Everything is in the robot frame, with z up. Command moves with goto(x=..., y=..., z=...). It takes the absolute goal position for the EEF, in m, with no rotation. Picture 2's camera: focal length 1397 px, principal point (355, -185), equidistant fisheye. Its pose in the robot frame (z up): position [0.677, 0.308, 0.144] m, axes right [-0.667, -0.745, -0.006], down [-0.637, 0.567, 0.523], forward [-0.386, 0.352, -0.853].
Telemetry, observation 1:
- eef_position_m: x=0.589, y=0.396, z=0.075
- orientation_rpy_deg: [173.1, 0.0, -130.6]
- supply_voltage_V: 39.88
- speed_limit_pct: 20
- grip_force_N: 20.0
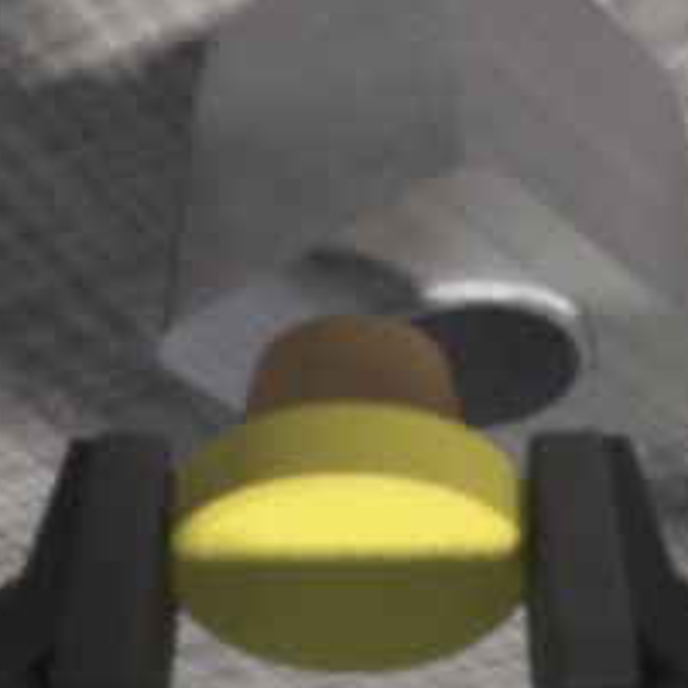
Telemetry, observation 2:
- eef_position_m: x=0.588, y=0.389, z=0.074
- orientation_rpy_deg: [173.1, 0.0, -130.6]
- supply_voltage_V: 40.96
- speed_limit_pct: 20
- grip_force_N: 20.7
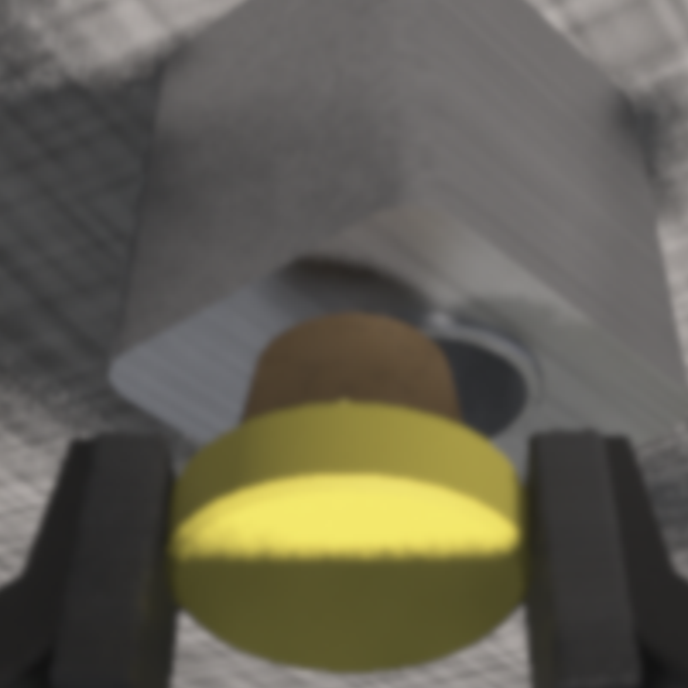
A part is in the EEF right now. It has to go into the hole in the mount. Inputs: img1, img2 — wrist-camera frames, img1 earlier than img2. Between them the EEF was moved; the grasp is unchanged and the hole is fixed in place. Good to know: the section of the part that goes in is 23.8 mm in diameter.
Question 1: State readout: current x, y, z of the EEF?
x=0.588, y=0.389, z=0.074

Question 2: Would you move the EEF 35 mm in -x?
goto(x=0.553, y=0.389, z=0.074)

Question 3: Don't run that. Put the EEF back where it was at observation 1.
goto(x=0.589, y=0.396, z=0.075)
